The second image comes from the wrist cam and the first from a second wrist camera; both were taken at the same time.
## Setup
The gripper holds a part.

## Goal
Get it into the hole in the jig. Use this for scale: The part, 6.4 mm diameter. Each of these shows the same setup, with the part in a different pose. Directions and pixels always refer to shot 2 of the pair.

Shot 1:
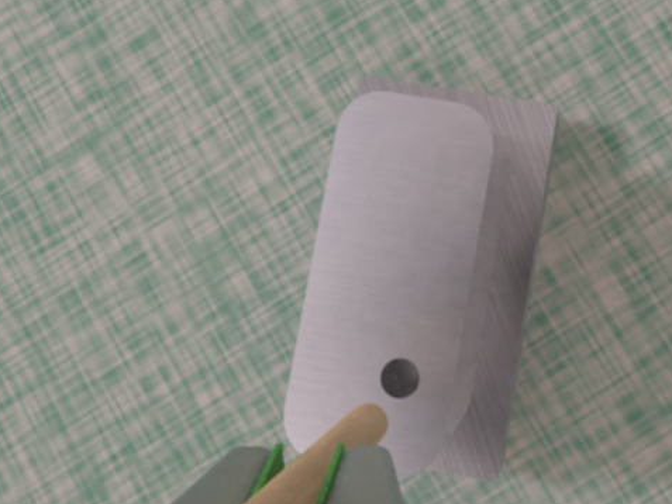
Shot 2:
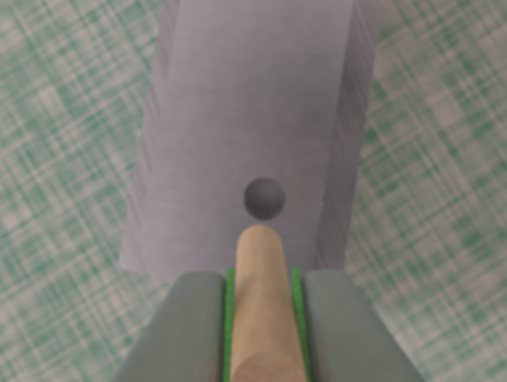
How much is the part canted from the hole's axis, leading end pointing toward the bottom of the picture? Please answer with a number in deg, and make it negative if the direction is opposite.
0
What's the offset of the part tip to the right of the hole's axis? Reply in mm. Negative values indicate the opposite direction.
0.0
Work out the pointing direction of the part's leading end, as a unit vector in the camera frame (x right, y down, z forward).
[0.02, 0.11, 0.99]

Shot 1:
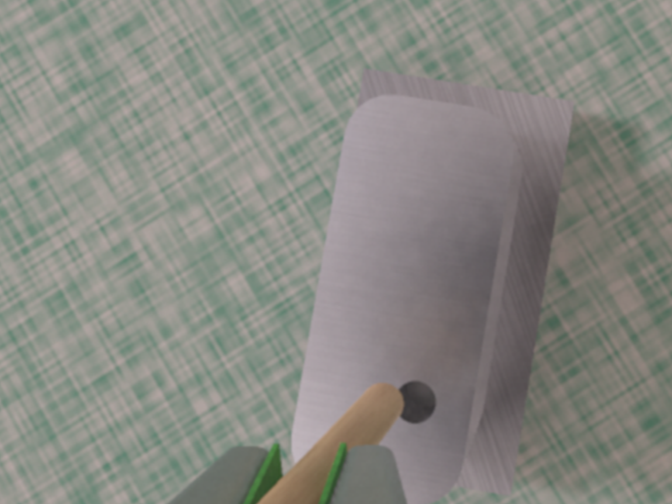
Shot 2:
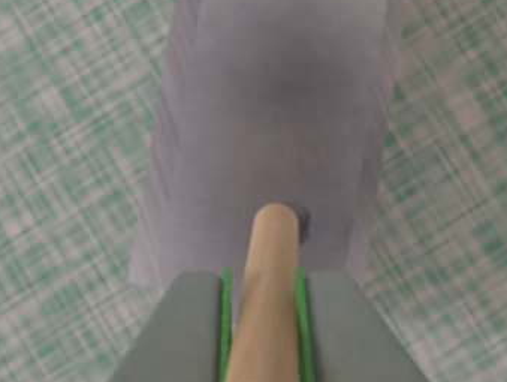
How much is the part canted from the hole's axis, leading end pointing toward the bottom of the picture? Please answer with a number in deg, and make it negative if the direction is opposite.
-3
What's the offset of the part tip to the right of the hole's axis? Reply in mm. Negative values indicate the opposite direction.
-2.3
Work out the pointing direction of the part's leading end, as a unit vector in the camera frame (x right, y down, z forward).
[0.07, 0.00, 1.00]
